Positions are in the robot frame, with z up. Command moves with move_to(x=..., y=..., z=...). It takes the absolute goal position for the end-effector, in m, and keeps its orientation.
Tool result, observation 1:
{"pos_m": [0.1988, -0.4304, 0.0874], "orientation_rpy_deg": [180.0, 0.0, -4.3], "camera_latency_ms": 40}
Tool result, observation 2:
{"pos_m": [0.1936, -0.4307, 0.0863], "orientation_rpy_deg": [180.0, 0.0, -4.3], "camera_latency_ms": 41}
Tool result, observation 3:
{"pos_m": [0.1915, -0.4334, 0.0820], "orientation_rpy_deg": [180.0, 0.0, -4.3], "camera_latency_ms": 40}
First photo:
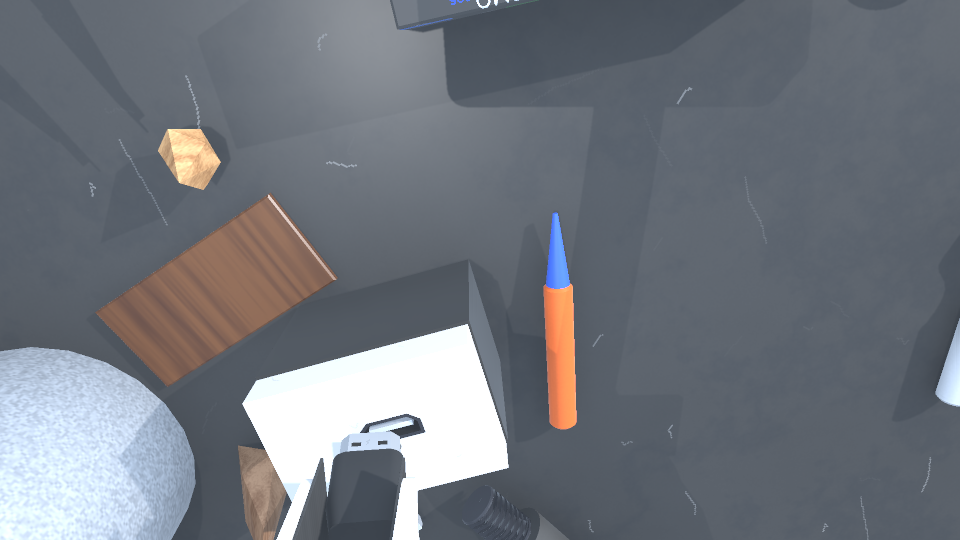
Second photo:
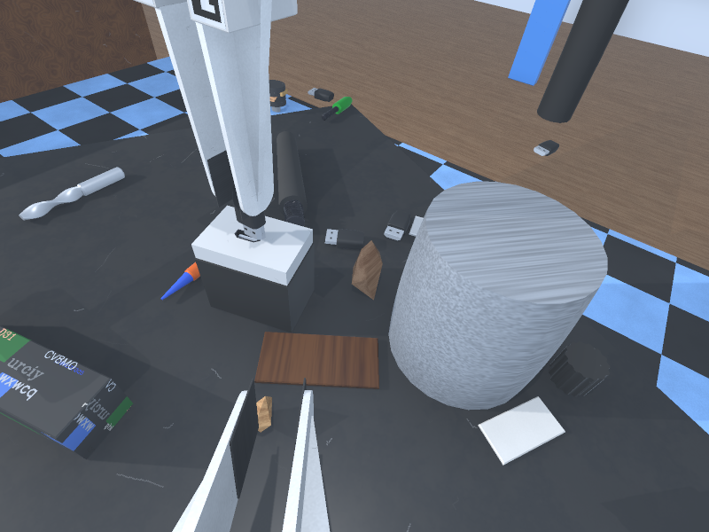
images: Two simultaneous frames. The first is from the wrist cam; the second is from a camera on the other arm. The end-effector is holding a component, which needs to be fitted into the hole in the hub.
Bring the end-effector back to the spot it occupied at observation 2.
move_to(x=0.1936, y=-0.4307, z=0.0863)
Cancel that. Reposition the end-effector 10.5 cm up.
move_to(x=0.1915, y=-0.4334, z=0.1870)
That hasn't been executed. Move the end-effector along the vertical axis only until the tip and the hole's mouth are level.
move_to(x=0.1915, y=-0.4334, z=0.0790)
